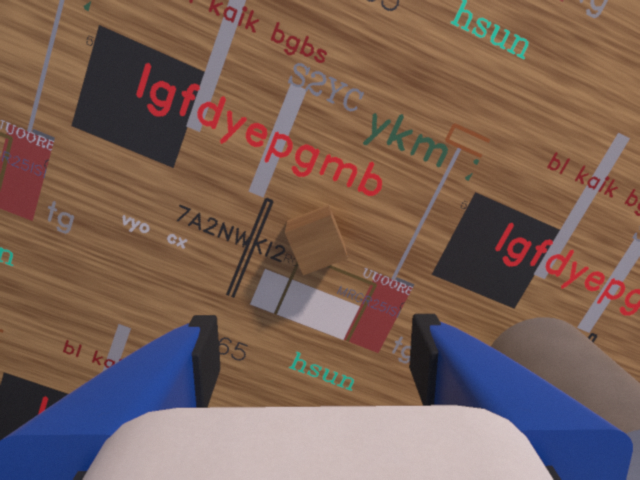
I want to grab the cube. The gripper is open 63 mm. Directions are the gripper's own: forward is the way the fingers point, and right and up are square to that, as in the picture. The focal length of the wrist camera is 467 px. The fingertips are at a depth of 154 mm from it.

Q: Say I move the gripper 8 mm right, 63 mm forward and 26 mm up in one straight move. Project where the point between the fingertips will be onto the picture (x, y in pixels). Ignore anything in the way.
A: (331, 217)

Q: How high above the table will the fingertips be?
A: 16 mm

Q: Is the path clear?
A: Yes

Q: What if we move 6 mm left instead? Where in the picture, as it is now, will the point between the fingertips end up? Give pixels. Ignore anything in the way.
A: (298, 342)

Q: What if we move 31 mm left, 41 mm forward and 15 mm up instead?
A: (236, 259)
